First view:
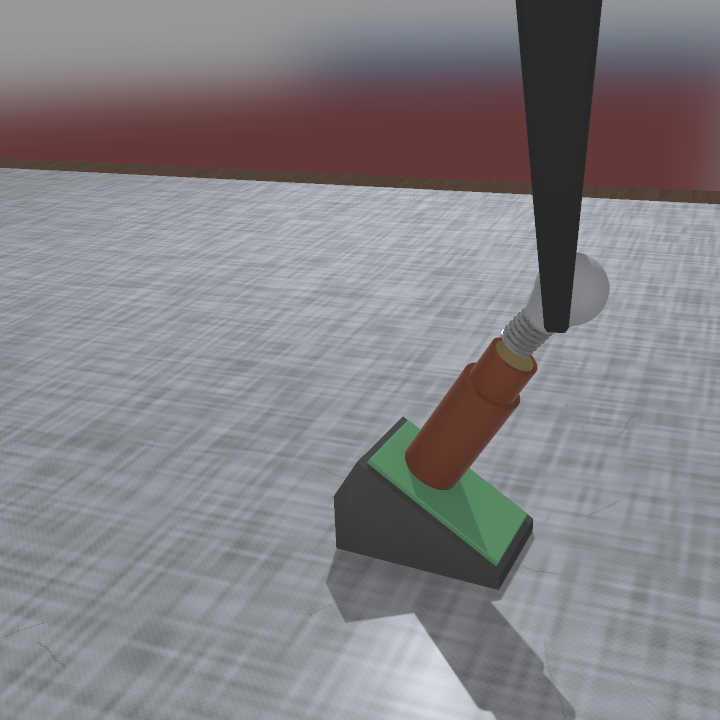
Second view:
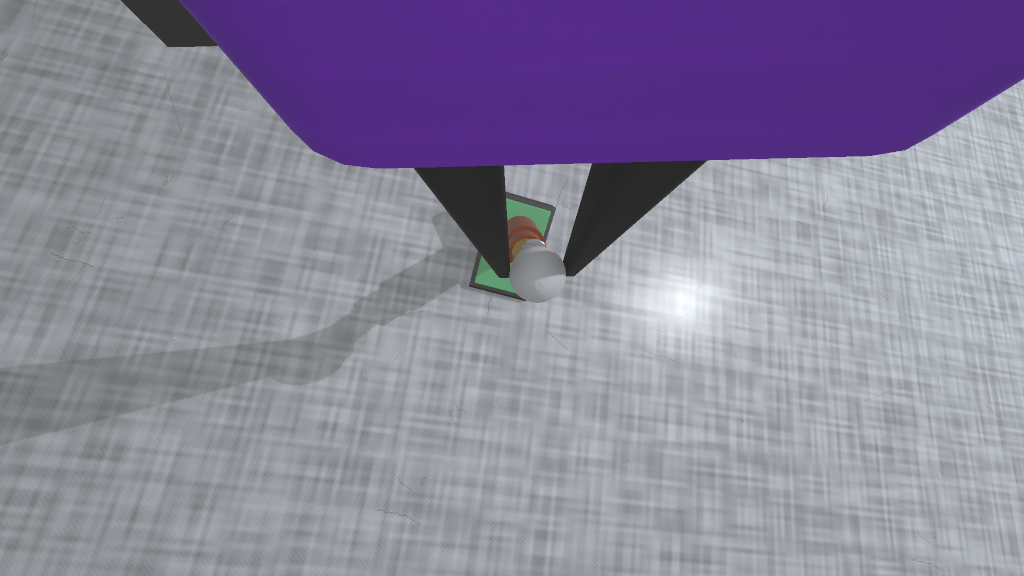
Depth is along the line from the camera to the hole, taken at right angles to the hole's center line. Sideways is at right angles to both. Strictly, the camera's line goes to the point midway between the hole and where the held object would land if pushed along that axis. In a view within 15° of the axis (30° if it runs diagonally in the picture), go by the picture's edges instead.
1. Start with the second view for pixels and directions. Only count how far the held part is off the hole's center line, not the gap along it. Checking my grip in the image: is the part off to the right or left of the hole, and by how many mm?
Right, 3.0 mm

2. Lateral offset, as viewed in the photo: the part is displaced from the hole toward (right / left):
Right

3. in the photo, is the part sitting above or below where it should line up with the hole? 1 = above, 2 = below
1

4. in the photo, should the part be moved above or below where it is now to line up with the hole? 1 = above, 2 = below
2

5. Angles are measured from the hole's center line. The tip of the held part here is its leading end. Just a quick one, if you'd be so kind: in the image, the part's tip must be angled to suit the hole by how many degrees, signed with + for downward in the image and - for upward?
+8°

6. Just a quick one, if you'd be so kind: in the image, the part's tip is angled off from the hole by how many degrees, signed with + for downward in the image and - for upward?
-8°

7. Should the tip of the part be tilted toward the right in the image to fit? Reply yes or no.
no

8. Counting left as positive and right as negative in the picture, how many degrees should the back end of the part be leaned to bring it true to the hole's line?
-2°
